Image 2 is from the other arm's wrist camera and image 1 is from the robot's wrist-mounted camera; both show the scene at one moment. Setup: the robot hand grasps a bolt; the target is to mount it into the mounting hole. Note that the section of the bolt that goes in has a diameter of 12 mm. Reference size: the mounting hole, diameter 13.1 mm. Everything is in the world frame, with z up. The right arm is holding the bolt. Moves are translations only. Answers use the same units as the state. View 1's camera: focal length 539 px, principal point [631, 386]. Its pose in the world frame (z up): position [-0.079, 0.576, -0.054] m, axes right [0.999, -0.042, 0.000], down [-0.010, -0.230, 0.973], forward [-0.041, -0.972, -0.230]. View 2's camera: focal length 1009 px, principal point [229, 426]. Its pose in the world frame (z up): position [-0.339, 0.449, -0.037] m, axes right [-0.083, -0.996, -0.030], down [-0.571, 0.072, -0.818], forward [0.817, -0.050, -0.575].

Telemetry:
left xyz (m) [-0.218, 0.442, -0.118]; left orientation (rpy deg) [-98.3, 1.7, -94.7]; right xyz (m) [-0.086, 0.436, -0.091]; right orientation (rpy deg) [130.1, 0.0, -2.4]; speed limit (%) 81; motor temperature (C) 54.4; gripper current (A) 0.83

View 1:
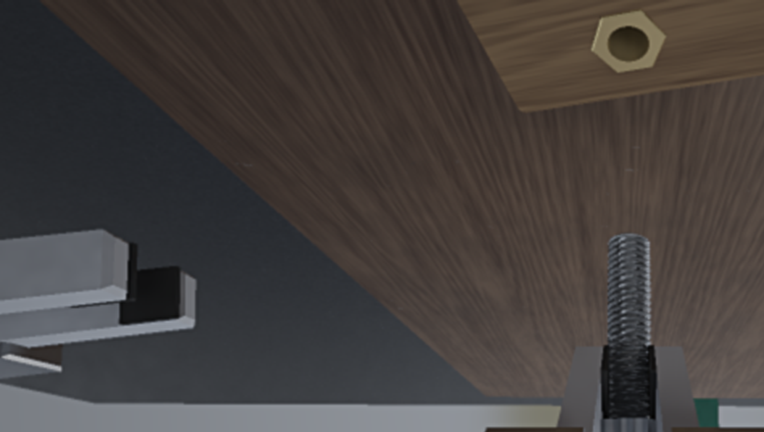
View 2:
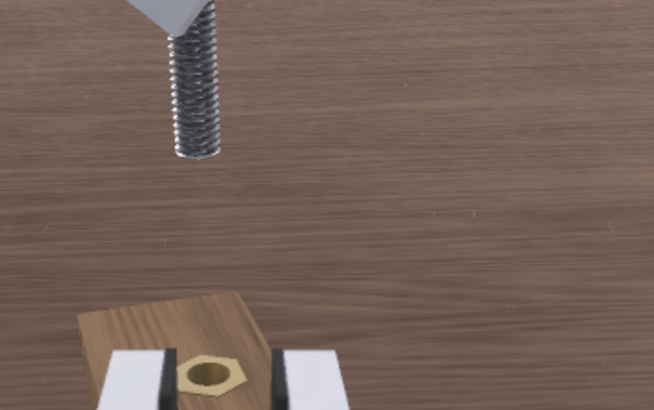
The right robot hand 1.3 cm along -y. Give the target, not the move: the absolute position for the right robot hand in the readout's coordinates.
[-0.086, 0.423, -0.091]
